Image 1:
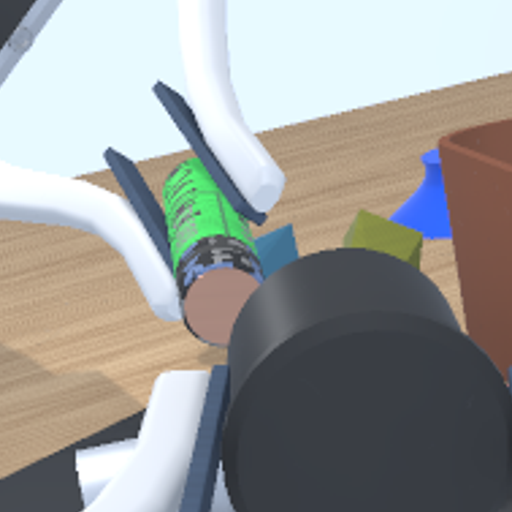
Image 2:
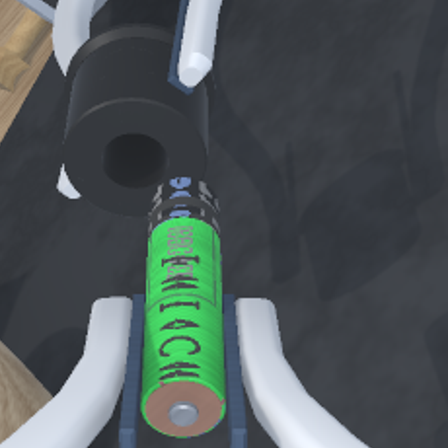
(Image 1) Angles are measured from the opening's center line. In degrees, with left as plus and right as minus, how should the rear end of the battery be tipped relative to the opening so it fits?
-2°
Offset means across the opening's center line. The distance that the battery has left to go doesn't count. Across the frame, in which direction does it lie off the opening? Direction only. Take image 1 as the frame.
left
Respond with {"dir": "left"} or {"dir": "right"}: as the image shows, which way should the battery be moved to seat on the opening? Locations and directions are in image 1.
{"dir": "right"}
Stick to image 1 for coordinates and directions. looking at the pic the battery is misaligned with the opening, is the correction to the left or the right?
to the right
